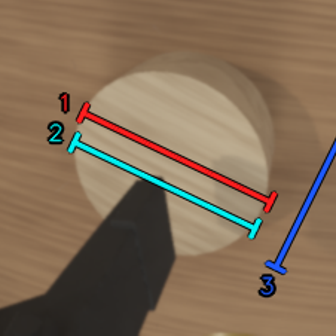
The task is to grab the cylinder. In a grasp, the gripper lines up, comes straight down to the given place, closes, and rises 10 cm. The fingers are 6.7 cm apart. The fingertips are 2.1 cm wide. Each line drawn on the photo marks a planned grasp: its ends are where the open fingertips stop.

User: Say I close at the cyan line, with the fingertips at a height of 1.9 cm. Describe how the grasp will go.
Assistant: It's held firmly, and lifts cleanly.
